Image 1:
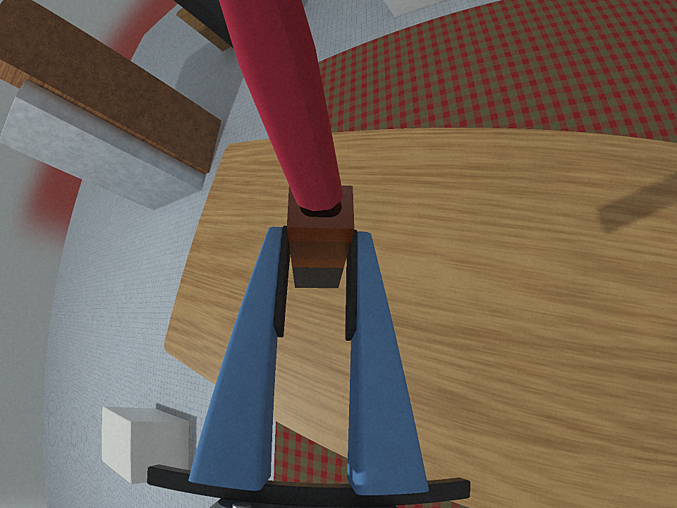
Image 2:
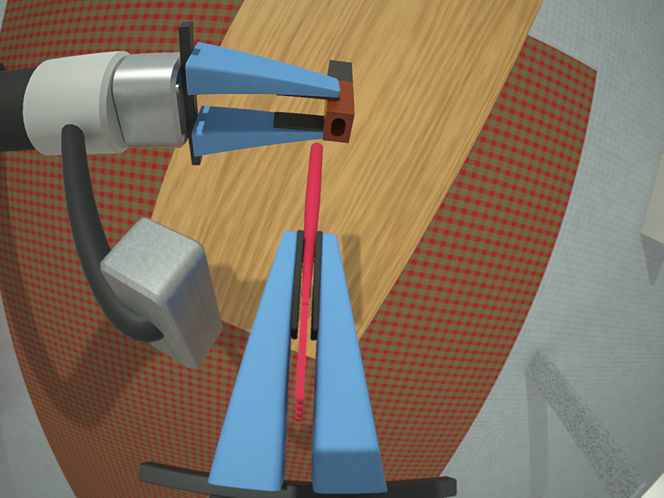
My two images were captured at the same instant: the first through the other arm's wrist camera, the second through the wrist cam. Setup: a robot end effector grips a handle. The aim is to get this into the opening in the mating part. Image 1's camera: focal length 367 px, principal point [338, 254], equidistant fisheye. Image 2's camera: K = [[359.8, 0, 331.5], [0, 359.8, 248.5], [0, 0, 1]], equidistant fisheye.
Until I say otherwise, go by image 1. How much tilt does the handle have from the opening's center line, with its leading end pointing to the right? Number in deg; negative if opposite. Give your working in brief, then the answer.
Leading end at [321, 203]
50 mm back along its center line: [269, 30]
If it were straight, that would be at [335, 24]
The difference has a component of 65.5 px to the left
At about 7.54 px/mm, that's 65.5 / 7.54 = 8.7 mm
Its rear end leans asin(8.7 / 50) = 10° that way, so its leading end points to the right
Final answer: 10
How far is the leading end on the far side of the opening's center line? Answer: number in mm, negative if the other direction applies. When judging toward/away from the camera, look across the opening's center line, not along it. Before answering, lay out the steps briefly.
Image 1: leading end at [321, 203], opening at [320, 205]
Image 2: leading end at [316, 148], opening at [338, 127]
Let g be the gap along the axis, d the offset away from image 1's camera, and s the offset to the right in image 1
s ≈ 0.1 mm
In image 1 it looks 0.5 mm out along the axis: 0.48 g + 0.88 d = 0.5
In image 2 it looks -10.6 mm across the axis (right is positive): 0.98 d - 0.18 s = -10.6
Solving: g = 20.8 mm, d = -10.8 mm
Final answer: -10.8
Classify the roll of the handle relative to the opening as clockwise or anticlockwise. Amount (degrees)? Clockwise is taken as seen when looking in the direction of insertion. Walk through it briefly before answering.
Across its leading end, its midline runs from [307, 205] to [335, 202]
Matched to the opening, that would run from [307, 204] to [335, 202]
So it's rolled about 2° anticlockwise
Final answer: 2° anticlockwise
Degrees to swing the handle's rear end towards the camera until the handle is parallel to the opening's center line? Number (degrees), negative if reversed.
-1
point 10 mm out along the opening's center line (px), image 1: [321, 188]
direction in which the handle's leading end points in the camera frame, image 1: [0.10, 0.35, 0.93]
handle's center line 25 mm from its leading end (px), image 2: [314, 175]
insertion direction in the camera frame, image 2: [0.02, -0.82, 0.57]
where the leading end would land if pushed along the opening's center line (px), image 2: [318, 124]
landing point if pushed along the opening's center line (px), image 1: [319, 237]
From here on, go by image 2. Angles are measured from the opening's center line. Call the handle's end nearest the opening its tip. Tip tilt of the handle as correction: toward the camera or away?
As correction, the tip should be tilted 10° toward the camera.
